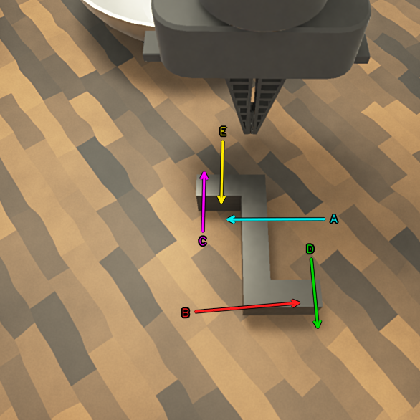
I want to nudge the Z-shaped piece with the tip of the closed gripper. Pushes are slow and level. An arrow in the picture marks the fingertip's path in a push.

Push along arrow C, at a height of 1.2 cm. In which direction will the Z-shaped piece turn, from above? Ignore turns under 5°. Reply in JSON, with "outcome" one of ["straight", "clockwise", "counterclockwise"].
{"outcome": "clockwise"}
